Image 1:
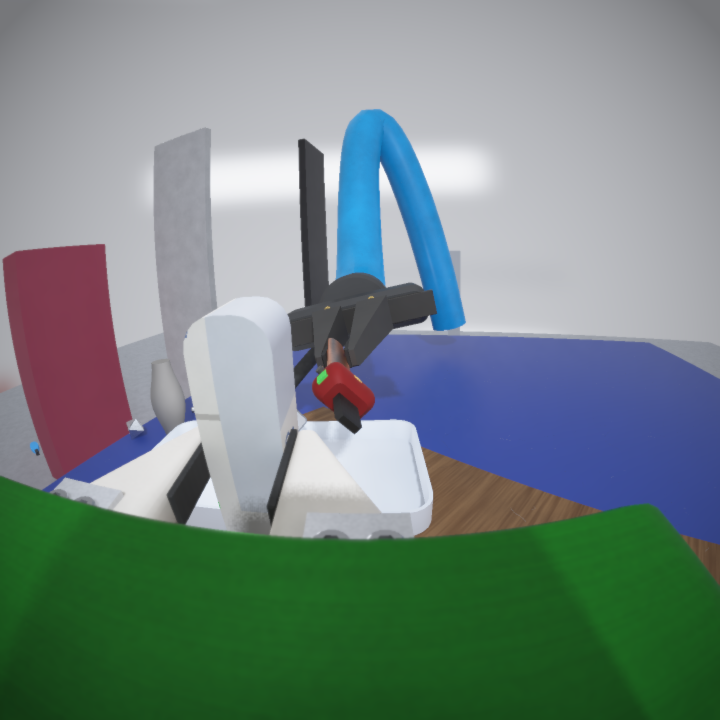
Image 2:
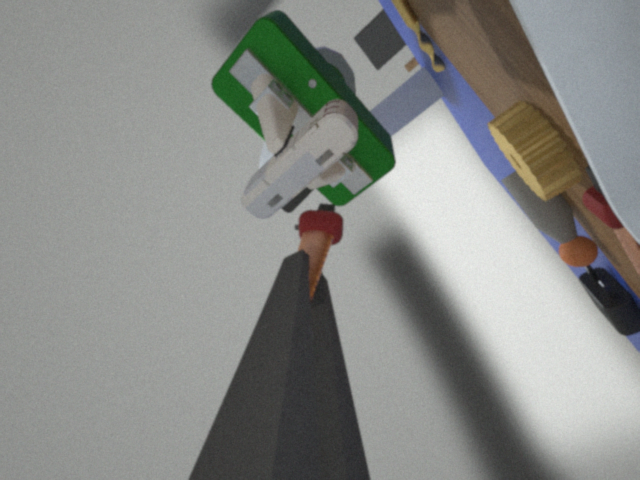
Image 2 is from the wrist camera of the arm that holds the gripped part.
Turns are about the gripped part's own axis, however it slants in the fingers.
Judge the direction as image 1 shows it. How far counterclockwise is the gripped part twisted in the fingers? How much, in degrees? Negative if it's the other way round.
31

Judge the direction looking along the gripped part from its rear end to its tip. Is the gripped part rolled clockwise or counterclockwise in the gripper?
Clockwise

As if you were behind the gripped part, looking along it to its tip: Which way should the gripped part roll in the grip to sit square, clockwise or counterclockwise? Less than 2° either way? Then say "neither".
Counterclockwise

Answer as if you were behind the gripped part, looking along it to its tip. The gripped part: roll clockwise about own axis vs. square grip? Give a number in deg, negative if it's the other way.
31

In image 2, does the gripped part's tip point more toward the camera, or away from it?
Away
